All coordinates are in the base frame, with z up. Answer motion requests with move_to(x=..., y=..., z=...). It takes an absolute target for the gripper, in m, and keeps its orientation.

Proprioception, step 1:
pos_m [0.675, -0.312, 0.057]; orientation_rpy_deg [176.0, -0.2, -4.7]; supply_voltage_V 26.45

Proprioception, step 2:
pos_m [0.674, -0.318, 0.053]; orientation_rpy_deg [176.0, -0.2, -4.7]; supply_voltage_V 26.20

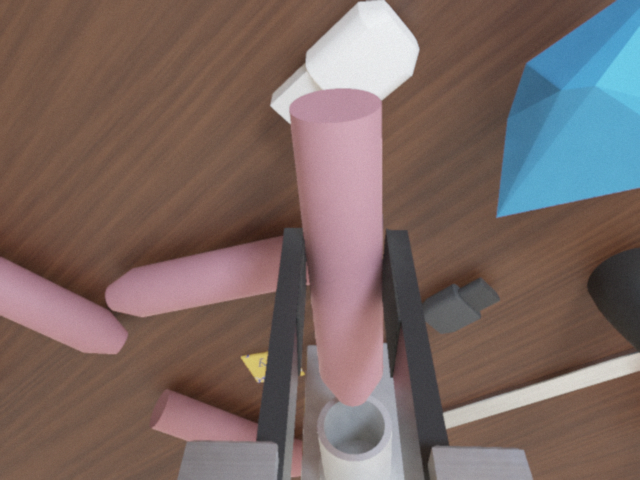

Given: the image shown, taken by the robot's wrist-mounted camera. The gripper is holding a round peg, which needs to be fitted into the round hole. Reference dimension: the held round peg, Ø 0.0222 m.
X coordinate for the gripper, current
0.674
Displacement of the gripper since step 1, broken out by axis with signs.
[-0.001, -0.006, -0.004]
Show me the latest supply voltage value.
26.20 V
